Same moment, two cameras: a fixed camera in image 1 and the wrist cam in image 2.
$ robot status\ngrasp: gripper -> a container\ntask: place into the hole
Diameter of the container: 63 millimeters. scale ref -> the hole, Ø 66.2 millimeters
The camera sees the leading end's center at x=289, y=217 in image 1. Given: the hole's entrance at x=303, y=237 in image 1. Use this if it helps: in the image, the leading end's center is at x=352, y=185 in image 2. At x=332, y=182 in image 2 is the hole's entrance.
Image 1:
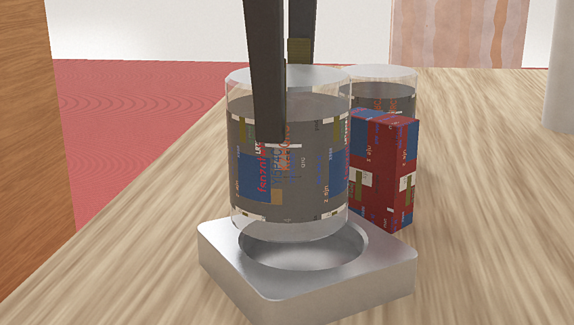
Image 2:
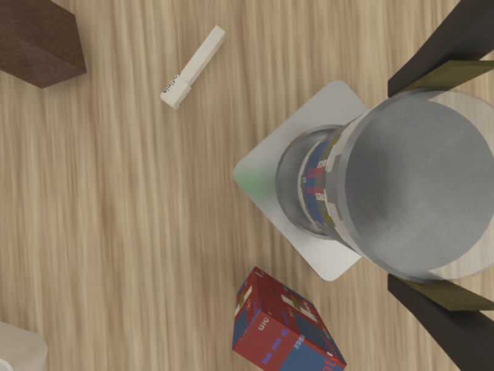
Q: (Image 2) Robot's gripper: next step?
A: Move the container 2.0 mm toward the top of the picture and 7.9 mm to the near side. Then push it straight in.
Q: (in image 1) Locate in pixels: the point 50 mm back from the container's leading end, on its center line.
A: x=288, y=128
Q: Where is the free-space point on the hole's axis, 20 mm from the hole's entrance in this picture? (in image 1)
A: x=303, y=203
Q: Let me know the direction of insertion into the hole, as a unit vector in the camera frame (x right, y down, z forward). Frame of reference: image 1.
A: [0.01, 0.94, 0.33]
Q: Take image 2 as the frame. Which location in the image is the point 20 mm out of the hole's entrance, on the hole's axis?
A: x=343, y=182
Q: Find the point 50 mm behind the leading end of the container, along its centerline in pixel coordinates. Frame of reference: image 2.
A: x=395, y=185
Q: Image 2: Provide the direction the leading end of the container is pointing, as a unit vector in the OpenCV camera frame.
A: [0.00, 0.00, 1.00]
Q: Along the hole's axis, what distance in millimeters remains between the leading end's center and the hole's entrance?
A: 10.3 mm
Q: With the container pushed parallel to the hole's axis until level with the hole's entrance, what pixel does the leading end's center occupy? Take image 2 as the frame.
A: x=346, y=185
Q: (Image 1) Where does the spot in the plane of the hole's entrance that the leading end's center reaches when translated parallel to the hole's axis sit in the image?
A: x=289, y=235
